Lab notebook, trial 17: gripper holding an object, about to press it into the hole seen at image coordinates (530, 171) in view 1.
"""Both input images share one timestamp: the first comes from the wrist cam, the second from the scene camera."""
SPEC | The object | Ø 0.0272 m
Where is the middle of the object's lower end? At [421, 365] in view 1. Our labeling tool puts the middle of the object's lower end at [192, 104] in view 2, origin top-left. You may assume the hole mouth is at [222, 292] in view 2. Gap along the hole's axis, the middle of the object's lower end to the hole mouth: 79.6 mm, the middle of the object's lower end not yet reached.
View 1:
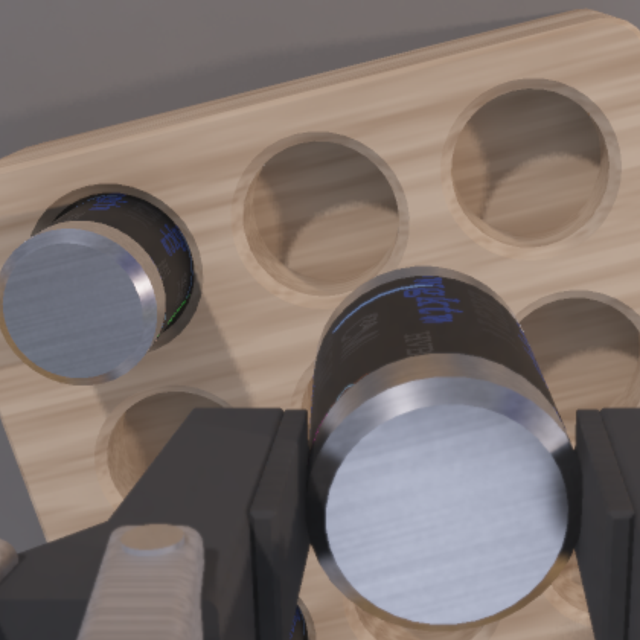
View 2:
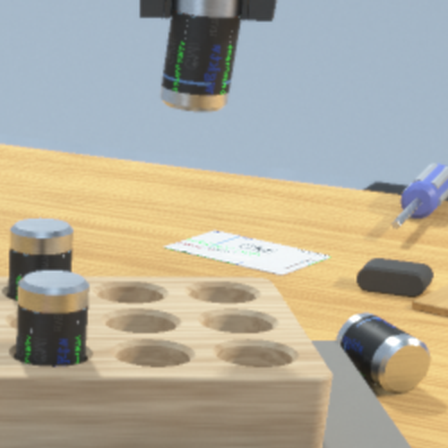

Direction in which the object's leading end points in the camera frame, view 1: [-0.07, -0.36, 0.93]
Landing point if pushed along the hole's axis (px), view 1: [428, 239]
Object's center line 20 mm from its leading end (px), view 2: [200, 53]
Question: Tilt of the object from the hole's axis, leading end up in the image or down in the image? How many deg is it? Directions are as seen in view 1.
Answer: Up, 2°
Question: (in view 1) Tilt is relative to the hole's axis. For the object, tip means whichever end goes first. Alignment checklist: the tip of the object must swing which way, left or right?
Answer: right
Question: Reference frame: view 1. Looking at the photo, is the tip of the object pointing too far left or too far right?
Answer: It's pointing too far left.
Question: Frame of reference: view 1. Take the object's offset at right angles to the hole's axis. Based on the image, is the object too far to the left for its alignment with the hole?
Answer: Yes
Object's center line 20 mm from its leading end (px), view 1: [431, 422]
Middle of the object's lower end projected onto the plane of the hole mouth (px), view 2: [175, 297]
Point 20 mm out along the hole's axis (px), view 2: [227, 246]
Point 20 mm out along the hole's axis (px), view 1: [538, 189]
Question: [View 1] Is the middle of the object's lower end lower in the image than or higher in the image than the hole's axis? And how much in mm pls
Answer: Lower, 12.5 mm
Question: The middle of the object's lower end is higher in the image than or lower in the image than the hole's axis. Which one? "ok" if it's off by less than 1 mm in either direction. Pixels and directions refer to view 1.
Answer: Lower
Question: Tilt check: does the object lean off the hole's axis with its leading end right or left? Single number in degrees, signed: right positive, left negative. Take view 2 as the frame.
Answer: -4
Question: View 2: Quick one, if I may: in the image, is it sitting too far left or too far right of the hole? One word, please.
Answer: left
